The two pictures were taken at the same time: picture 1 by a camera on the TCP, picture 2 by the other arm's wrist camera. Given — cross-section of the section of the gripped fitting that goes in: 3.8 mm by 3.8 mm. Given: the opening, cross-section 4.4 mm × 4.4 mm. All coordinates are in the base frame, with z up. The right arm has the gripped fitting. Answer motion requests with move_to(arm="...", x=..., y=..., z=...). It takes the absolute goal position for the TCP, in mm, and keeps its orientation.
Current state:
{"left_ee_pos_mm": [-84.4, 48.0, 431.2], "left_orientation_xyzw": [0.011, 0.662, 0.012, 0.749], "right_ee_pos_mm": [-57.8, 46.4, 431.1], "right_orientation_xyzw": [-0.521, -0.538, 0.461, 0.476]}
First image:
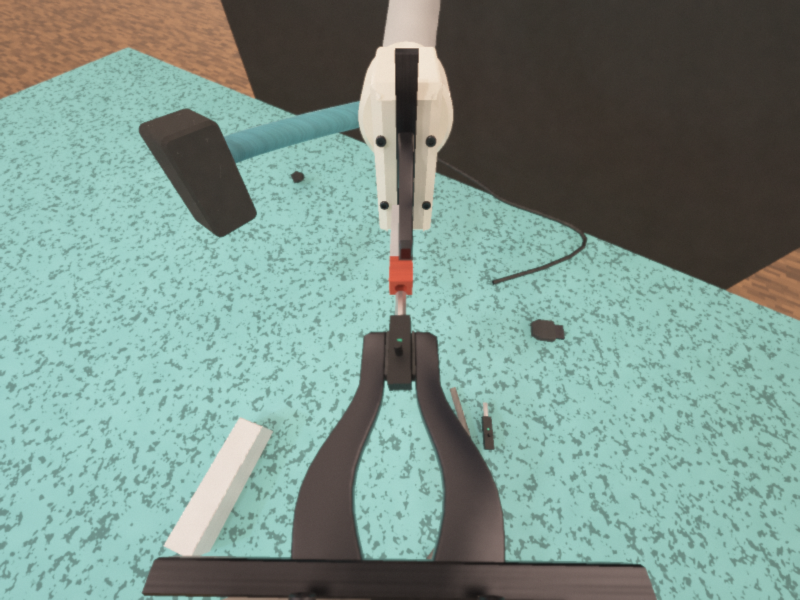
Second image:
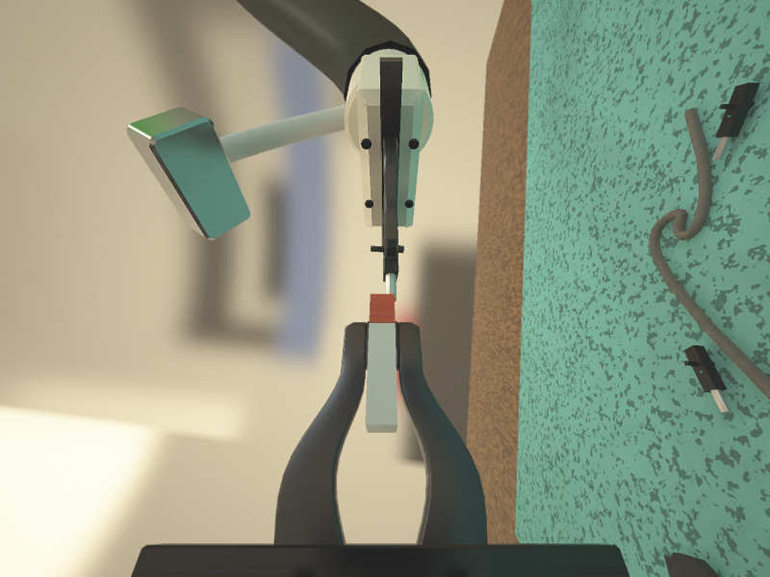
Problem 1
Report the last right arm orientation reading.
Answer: [-0.521, -0.538, 0.461, 0.476]
